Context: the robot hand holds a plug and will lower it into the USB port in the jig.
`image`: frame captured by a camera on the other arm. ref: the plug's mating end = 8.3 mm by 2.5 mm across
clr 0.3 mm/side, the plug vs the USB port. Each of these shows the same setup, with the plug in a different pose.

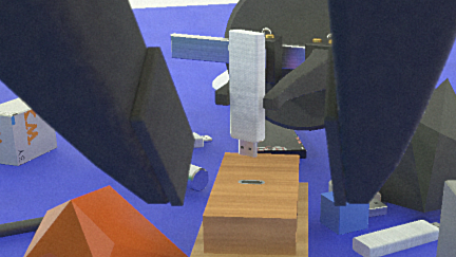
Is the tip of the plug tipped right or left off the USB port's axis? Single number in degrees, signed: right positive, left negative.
0
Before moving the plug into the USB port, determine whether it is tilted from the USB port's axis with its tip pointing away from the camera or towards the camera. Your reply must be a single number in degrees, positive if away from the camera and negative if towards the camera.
0
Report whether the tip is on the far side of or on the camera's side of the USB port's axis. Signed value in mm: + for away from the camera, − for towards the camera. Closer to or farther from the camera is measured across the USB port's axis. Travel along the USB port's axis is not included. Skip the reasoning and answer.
0
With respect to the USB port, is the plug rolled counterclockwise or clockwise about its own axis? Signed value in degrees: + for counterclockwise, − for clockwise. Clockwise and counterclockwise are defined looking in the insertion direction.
-29
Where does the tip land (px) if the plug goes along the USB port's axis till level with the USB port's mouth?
(248, 181)

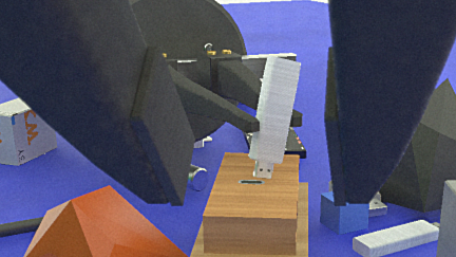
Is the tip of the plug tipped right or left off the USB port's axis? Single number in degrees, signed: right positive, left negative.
-11
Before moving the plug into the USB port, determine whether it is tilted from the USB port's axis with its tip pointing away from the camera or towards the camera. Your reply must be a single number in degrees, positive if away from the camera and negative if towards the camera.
-11
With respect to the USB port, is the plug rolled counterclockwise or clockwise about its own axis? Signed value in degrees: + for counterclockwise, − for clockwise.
31
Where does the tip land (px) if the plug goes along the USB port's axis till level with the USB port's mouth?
(262, 182)
